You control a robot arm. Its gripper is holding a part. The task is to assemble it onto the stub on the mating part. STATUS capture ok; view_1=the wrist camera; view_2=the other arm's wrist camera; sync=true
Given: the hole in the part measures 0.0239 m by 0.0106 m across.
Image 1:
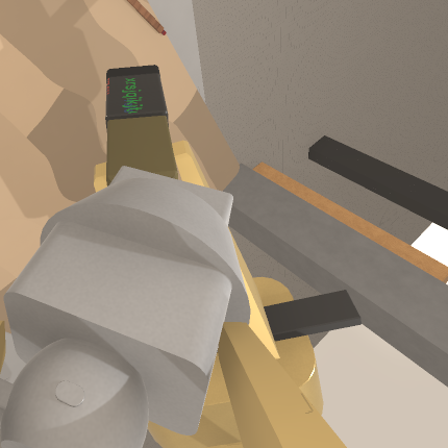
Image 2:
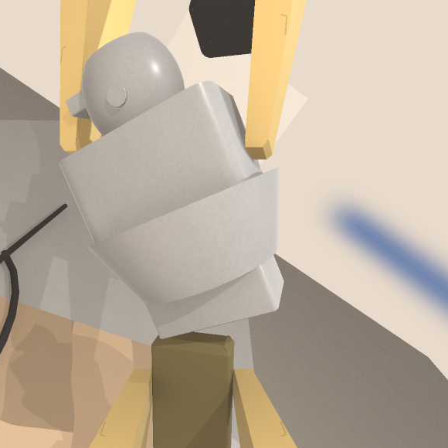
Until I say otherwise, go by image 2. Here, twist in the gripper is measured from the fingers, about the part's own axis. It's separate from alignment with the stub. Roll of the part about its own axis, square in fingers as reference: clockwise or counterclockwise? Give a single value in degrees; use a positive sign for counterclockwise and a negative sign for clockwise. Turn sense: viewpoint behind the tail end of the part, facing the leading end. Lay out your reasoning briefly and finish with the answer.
Across its leading end, its midline runs from (172, 323) to (282, 294)
Square in the fingers, that would run from (173, 322) to (281, 294)
So it's rolled about 1° counterclockwise
Answer: 1

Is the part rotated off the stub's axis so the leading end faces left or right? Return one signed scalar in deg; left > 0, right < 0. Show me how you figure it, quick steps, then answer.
Leading end at (223, 309)
50 mm back along its center line: (153, 141)
If it were straight, that would be at (228, 123)
The difference has a component of 75.5 px left
At about 3.84 px/mm, that's 75.5 / 3.84 = 19.7 mm
Its tail end leans asin(19.7 / 50) = 23° that way, so its leading end points right
Answer: -23

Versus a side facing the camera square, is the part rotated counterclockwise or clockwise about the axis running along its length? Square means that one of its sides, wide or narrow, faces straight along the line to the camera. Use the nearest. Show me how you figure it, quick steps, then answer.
Across its leading end, its midline runs from (172, 323) to (282, 294)
Square to the camera, that would run from (167, 332) to (279, 286)
So it's rolled about 23° clockwise
Answer: Clockwise

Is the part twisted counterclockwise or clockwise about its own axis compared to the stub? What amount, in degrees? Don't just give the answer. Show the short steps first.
Across its leading end, its midline runs from (172, 323) to (282, 294)
Matched to the stub, that would run from (170, 325) to (282, 291)
So it's rolled about 6° clockwise
Answer: Clockwise, 6°

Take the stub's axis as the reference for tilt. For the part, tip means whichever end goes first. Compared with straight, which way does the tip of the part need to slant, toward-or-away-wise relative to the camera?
Away from the camera

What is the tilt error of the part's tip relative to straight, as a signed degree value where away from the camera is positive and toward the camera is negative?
-4°

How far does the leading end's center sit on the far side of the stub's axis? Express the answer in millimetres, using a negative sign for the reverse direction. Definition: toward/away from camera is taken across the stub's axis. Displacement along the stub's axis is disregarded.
-1.2

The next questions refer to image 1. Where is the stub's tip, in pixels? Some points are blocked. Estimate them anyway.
(142, 188)

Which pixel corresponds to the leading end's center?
(172, 204)

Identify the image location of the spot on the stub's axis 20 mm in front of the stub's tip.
(146, 233)

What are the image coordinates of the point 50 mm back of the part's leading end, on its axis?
(104, 351)

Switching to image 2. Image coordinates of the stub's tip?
(193, 336)

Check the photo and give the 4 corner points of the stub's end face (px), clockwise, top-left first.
(163, 327), (230, 335), (226, 347), (155, 337)

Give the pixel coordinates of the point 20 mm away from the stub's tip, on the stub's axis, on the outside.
(193, 269)

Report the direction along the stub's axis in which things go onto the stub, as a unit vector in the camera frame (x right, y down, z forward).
[-0.01, 0.98, 0.18]

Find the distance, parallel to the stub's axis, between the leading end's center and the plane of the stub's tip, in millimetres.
9.0 mm

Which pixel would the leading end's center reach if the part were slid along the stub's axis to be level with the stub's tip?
(222, 339)

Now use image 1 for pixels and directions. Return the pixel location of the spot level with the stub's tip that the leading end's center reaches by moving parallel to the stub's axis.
(169, 185)

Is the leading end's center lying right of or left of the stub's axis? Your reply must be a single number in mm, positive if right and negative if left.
8.6

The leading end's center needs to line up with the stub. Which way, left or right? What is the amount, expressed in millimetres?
Left, 8.6 mm
